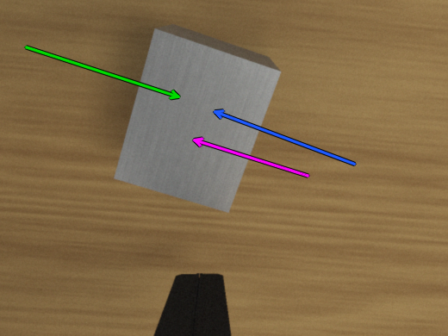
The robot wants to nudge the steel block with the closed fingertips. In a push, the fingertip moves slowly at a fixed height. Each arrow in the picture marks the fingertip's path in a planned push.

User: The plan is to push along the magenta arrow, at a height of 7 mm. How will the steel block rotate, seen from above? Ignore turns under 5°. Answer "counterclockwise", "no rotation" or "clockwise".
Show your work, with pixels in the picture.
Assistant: The push goes from (307, 175) to (194, 140).
In the picture, it goes mostly left.
The center of mass is at (199, 111). Projected to the push's height, it's at (201, 104).
The push's line passes below the center of mass.
Pushing left, below the center of mass, turns it clockwise.
Answer: clockwise
